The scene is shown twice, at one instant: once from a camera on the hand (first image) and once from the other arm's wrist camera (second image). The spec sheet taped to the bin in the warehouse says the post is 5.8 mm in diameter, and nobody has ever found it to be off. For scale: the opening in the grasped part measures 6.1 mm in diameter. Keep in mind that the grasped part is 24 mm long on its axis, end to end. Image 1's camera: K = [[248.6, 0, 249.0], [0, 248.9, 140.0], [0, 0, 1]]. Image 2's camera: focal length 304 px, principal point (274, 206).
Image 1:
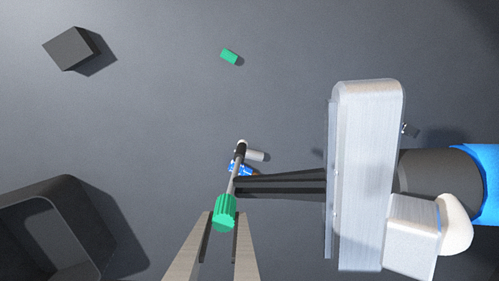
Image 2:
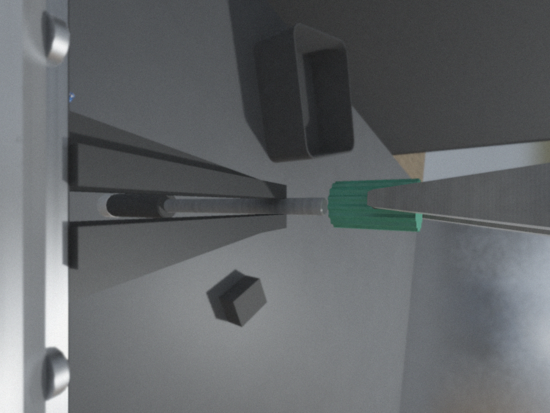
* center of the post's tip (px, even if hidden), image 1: (228, 198)
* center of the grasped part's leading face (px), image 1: (226, 202)
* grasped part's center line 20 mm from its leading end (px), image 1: (223, 219)
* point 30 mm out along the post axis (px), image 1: (222, 225)
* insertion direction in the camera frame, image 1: [0.06, -0.33, 0.94]
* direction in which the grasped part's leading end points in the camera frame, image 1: [0.00, -0.32, 0.95]
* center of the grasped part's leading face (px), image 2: (336, 204)
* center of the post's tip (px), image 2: (324, 206)
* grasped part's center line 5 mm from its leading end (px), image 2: (352, 204)
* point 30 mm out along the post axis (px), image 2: (430, 207)
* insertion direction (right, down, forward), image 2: [-0.87, -0.01, 0.49]
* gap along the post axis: 3 mm
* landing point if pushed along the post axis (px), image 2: (326, 204)
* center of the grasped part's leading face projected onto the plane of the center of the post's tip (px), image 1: (227, 199)
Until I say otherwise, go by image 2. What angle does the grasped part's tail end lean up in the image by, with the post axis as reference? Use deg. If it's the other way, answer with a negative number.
-0.3
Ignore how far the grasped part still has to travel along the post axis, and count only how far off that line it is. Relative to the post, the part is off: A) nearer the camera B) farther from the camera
B
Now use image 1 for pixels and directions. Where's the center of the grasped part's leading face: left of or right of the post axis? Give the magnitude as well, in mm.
left, 1 mm
